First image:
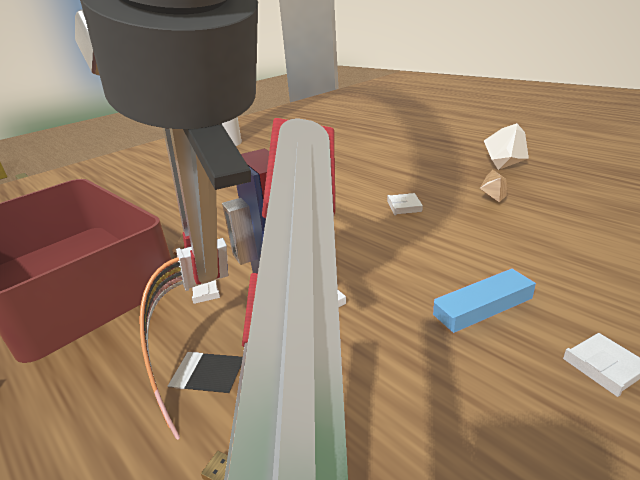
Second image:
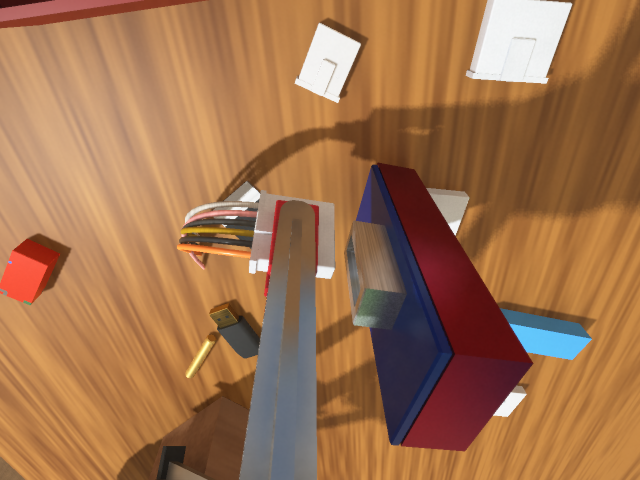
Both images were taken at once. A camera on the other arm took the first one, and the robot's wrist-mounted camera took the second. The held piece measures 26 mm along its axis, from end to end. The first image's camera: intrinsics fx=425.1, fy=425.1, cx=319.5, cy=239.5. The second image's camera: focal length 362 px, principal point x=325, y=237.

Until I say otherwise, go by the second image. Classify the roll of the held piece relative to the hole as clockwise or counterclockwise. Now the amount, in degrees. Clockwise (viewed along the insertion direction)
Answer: Clockwise, 19°
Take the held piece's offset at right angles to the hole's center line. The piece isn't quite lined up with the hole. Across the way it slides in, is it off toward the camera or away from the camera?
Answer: away
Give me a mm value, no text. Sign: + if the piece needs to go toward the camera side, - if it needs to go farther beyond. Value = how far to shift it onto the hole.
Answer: 11.4
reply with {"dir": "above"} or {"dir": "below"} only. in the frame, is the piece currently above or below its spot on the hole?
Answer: {"dir": "above"}
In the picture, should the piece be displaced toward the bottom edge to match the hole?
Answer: Yes
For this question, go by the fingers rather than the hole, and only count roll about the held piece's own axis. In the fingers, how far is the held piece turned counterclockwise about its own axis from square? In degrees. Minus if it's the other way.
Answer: 1
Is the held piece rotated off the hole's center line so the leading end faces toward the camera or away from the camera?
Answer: Away
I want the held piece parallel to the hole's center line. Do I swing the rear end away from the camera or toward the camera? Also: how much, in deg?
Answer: Away, 2°
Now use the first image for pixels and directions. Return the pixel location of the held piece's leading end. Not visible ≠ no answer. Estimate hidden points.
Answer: x=225, y=257
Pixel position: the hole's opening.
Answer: x=231, y=234
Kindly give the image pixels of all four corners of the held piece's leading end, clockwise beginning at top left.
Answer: x=222, y=237, x=226, y=245, x=228, y=276, x=224, y=268
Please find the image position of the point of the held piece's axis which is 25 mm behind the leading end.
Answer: x=183, y=270
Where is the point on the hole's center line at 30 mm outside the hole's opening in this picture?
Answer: x=179, y=250
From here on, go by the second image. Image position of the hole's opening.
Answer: x=352, y=267
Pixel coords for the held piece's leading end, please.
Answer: x=332, y=239
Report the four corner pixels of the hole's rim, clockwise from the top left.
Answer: x=351, y=233, x=360, y=289, x=354, y=308, x=346, y=250
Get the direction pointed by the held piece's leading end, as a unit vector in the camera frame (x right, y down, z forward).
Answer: [0.98, 0.13, 0.16]
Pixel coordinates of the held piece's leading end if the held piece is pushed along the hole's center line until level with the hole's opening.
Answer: x=349, y=241
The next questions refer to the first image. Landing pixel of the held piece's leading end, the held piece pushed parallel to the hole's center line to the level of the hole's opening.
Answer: x=235, y=254
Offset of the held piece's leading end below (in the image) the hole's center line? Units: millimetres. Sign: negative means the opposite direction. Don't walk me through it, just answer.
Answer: 11.9
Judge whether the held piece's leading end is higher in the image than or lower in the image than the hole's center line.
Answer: Lower
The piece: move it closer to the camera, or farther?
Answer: Closer
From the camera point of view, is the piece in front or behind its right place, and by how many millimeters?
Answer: Behind, 7.3 mm
